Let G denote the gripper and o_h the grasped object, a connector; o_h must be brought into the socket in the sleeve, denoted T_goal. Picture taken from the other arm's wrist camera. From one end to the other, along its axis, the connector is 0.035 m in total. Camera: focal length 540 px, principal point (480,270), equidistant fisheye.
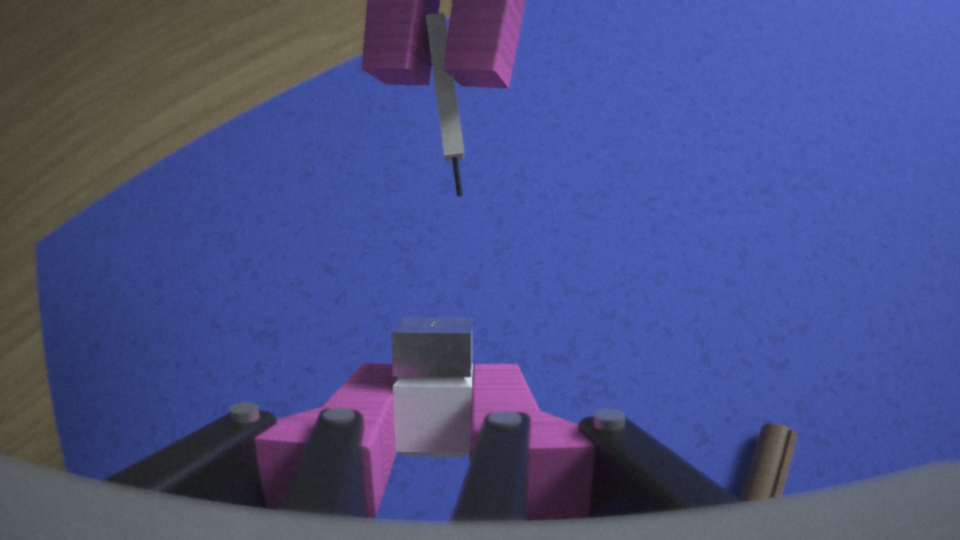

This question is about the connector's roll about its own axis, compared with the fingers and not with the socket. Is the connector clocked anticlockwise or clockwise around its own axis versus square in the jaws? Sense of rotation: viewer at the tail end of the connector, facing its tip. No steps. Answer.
Anticlockwise

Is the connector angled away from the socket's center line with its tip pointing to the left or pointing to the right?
Right

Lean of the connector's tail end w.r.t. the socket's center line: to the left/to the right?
Left

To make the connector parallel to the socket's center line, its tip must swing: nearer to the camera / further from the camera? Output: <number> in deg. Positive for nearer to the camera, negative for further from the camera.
-2.0

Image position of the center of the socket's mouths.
(434,324)

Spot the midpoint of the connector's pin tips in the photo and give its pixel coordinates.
(459,195)

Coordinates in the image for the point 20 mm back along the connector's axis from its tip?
(445,89)

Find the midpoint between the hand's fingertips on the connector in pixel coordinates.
(435,77)

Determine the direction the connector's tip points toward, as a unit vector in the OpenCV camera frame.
[0.14, 0.99, 0.05]

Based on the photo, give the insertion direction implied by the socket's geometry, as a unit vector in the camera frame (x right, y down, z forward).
[0.00, 1.00, 0.08]

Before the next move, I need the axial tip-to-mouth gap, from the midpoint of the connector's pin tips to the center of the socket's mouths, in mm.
23.7

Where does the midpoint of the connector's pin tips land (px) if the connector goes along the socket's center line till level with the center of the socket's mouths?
(460,325)
